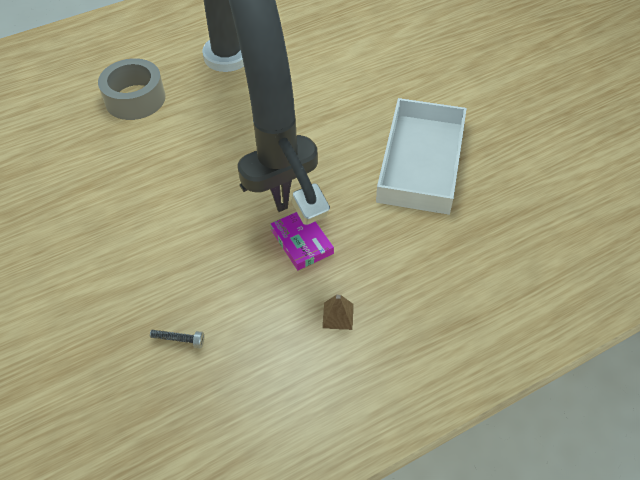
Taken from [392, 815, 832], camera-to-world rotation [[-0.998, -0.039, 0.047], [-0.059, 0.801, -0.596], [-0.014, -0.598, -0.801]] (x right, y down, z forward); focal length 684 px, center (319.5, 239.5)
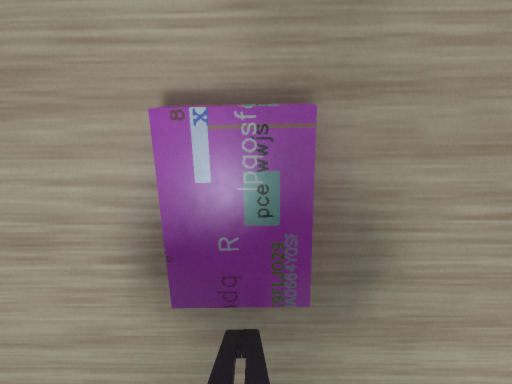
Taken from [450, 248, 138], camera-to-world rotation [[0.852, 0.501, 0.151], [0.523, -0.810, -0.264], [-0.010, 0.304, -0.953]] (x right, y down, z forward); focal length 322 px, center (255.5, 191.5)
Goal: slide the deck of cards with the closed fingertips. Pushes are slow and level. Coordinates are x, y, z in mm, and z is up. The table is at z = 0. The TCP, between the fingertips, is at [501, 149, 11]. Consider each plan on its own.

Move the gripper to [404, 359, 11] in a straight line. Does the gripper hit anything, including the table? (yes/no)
yes

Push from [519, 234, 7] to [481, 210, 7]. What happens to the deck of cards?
It slides along with almost no turn.

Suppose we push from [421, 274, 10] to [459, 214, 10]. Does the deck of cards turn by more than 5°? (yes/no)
no

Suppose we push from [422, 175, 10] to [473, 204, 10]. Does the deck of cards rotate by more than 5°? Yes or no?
No

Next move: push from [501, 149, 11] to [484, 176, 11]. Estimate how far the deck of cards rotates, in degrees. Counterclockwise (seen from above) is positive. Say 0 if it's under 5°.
0

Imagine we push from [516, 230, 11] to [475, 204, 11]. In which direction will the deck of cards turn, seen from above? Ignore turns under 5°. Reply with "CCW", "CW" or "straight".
straight
